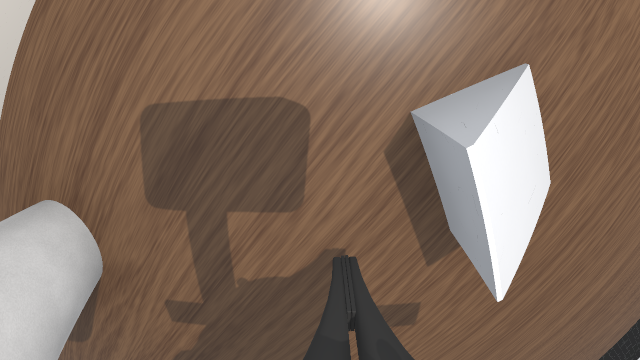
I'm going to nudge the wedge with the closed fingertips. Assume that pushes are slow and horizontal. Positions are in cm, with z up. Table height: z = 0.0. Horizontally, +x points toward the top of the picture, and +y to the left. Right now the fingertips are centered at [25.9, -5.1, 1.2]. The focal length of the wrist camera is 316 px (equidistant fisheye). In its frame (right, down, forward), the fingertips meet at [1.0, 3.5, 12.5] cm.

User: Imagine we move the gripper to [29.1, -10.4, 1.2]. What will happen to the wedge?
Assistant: It slides, and turns counterclockwise by about 25° (seen from above).

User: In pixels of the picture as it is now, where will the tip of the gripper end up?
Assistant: [478, 191]

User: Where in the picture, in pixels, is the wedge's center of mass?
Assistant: [493, 171]

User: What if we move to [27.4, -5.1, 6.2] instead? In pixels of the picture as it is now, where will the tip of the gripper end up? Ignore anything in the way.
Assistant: [360, 335]
